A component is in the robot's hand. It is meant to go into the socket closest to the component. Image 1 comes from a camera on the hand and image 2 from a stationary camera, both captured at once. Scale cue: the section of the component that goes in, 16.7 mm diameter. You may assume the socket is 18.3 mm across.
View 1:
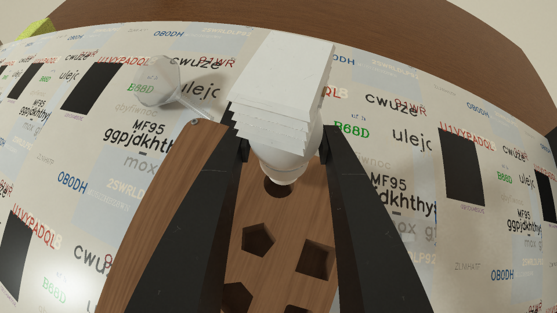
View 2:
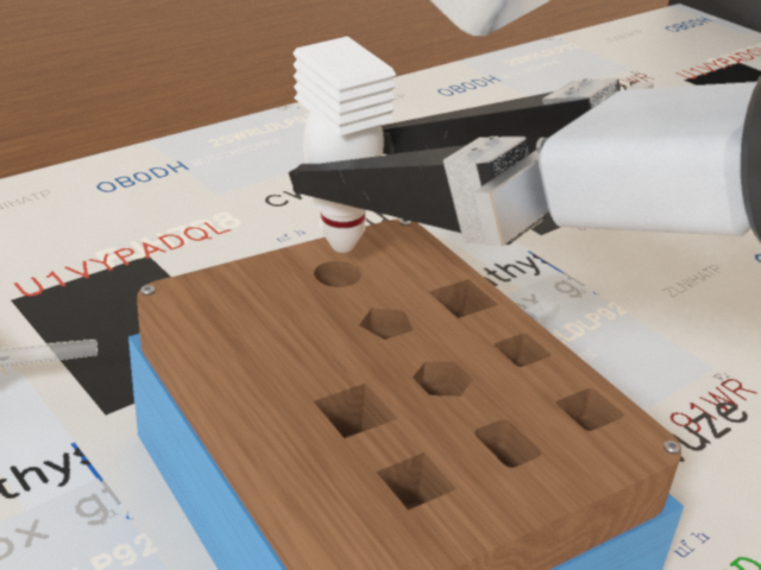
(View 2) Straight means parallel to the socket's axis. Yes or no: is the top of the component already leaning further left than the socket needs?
yes
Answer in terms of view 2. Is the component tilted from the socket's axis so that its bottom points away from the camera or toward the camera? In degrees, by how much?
Away, 3°
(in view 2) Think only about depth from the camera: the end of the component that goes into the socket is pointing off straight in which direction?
Away from the camera
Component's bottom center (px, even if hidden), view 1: (283, 176)
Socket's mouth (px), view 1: (279, 183)
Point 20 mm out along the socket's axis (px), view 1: (281, 169)
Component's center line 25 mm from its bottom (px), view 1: (284, 154)
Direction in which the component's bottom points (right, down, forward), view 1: [0.00, 0.45, 0.89]
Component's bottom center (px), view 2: (342, 246)
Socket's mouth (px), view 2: (337, 273)
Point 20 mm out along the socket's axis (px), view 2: (339, 229)
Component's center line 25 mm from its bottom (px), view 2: (343, 190)
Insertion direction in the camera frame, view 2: [-0.06, 0.83, 0.56]
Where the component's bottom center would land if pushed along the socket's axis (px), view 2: (341, 273)
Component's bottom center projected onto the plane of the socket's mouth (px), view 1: (281, 184)
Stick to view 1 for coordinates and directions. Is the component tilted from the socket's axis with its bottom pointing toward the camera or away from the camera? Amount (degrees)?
Away, 1°
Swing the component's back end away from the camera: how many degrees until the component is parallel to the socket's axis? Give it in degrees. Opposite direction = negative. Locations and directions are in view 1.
1
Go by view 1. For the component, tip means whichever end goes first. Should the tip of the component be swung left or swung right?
It should be swung left.
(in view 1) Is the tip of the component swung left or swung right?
It's swung right.
